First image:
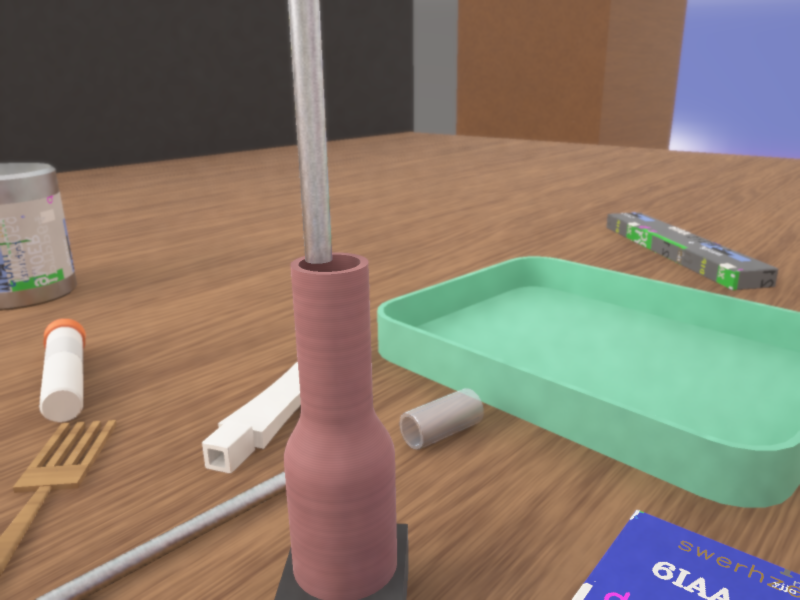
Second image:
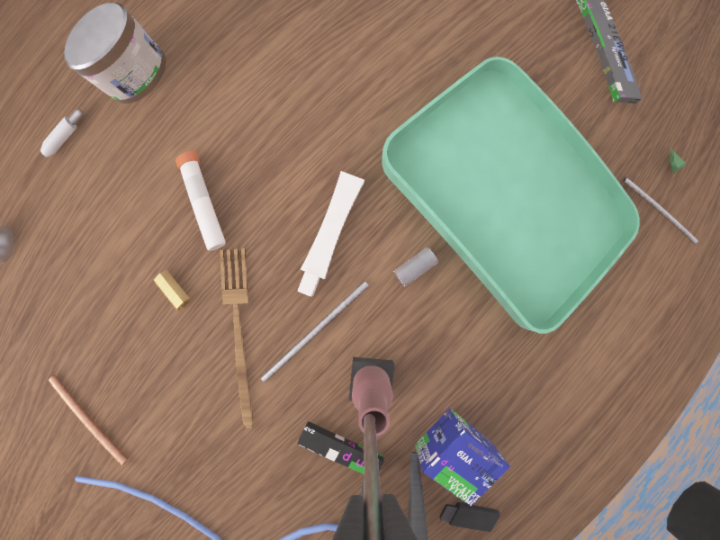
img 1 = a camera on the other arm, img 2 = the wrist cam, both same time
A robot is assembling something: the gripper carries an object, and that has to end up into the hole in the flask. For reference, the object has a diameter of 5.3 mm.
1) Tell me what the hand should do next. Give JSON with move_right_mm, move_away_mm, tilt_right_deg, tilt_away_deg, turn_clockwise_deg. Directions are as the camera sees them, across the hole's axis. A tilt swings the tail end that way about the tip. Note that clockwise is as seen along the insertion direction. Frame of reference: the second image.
{"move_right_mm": 2.1, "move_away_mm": 1.9, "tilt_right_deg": 0, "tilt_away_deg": 0, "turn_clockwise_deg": 0}
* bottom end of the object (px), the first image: (318, 259)
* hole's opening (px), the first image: (329, 262)
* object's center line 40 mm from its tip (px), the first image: (305, 37)
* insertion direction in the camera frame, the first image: [0.01, 0.94, 0.34]
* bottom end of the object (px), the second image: (369, 419)
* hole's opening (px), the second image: (374, 422)
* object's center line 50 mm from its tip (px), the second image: (371, 467)
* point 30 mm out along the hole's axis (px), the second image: (376, 448)
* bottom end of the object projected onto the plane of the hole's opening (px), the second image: (369, 419)
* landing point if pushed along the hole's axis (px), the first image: (318, 260)
